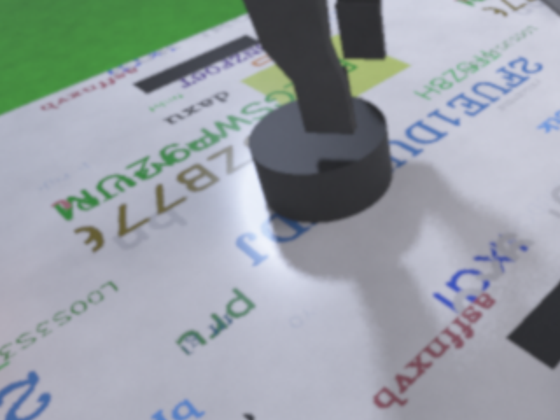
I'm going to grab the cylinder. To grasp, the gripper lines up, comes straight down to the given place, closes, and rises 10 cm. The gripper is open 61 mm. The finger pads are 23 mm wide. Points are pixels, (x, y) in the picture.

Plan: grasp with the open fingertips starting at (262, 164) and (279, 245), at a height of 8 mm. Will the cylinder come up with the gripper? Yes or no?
No
